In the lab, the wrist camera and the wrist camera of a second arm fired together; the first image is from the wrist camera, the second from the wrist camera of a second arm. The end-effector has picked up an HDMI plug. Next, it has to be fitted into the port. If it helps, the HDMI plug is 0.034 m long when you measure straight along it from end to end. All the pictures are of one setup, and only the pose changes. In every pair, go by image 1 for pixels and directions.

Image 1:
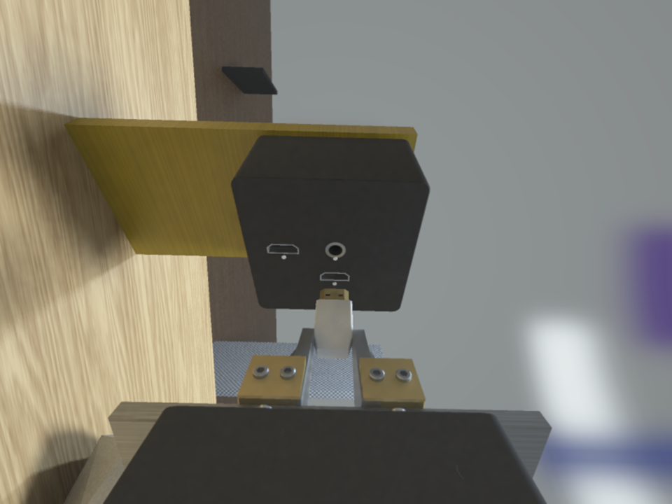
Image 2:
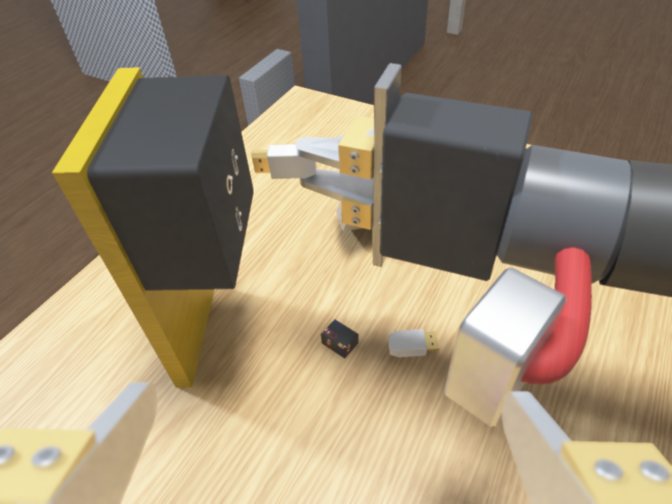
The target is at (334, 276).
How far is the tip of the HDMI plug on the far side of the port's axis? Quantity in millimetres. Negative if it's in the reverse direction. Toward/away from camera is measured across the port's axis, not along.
0
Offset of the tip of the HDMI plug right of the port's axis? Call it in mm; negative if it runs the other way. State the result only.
0
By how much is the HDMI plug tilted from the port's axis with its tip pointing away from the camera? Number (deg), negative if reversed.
0
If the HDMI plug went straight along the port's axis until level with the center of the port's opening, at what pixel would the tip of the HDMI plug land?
(334, 276)
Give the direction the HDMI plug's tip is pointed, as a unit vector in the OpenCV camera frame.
[0.01, -0.65, 0.76]

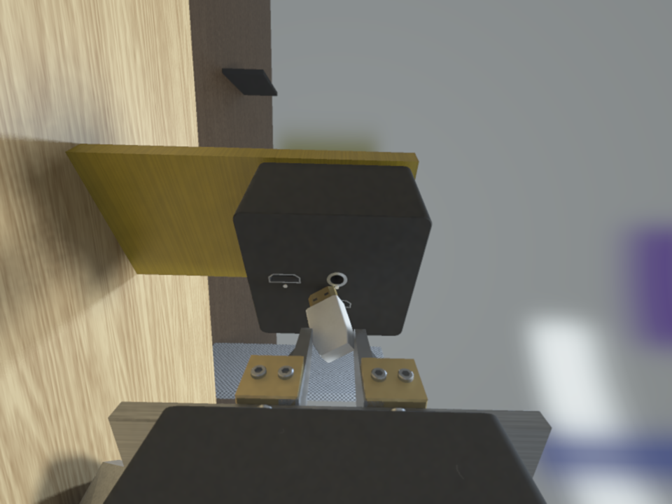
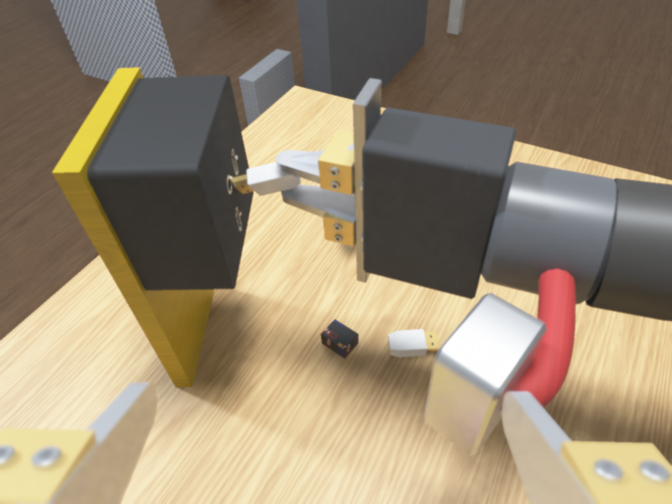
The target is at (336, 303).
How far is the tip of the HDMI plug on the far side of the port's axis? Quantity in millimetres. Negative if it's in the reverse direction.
-10
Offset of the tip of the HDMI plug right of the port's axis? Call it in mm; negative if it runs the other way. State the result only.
-8
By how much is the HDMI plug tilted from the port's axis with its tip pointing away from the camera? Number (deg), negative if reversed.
1
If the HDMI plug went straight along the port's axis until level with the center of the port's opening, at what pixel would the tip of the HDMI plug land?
(321, 289)
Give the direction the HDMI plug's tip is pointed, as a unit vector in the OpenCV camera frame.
[-0.24, -0.63, 0.74]

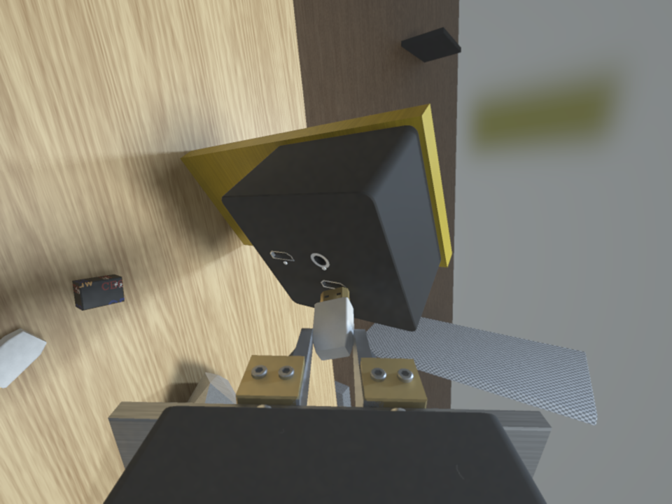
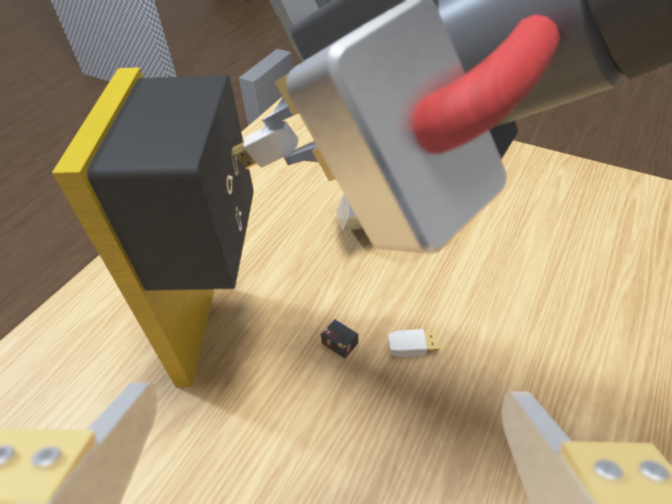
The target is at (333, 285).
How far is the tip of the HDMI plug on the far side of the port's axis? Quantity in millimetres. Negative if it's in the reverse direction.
-1
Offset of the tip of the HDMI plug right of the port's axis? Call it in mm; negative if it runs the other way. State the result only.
2
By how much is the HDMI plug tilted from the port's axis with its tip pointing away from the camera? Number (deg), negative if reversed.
19
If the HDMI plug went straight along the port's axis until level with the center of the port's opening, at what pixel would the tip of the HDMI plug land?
(337, 286)
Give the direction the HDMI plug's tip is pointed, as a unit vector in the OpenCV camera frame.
[0.01, -0.65, 0.76]

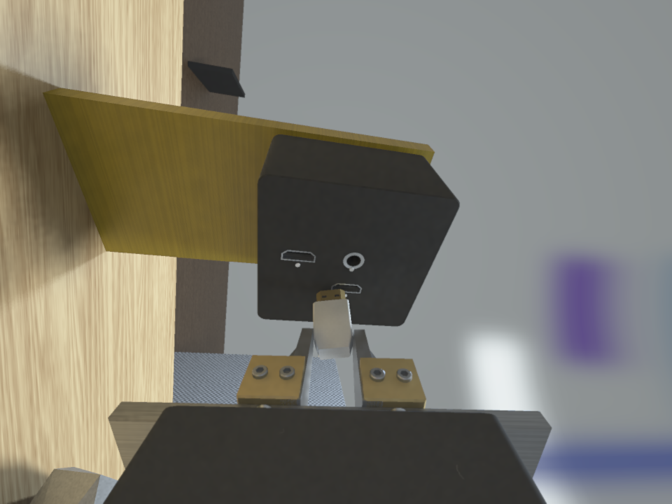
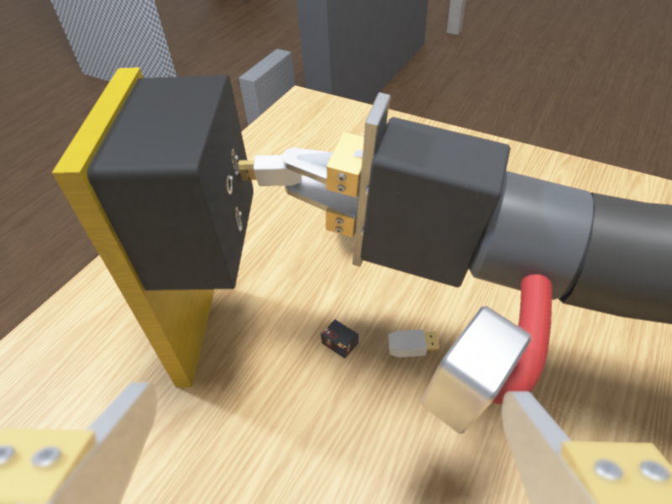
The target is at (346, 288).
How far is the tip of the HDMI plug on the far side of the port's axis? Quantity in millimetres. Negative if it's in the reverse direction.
1
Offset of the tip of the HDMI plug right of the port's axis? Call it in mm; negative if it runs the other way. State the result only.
-8
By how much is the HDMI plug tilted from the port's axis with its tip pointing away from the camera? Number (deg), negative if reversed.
0
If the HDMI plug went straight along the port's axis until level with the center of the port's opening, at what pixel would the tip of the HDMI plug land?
(330, 290)
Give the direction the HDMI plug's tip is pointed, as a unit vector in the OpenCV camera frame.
[-0.06, -0.62, 0.78]

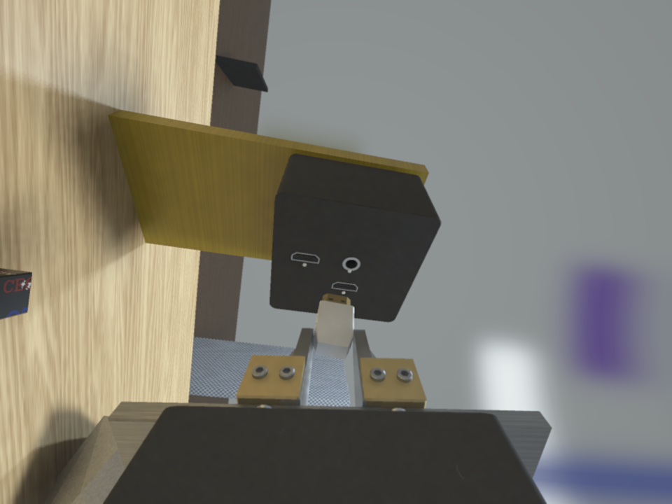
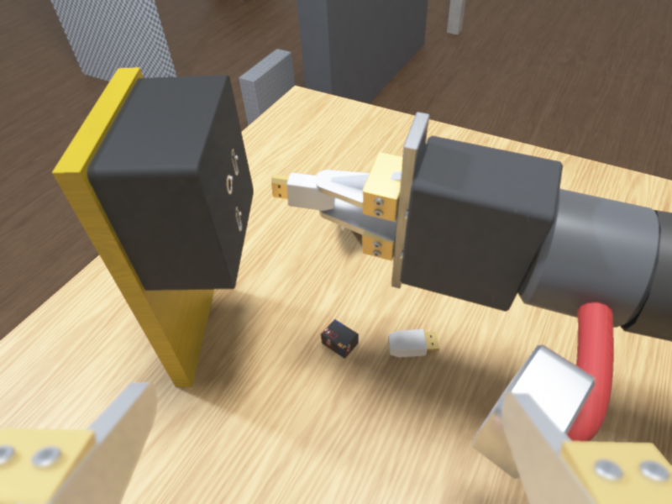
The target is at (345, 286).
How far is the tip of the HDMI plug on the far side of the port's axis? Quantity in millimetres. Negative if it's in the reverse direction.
-14
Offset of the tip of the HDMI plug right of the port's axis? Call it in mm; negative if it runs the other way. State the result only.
-5
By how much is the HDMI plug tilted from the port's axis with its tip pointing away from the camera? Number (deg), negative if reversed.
9
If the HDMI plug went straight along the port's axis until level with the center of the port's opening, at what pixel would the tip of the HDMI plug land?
(337, 269)
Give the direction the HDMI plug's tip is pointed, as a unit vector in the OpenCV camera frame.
[0.06, -0.50, 0.87]
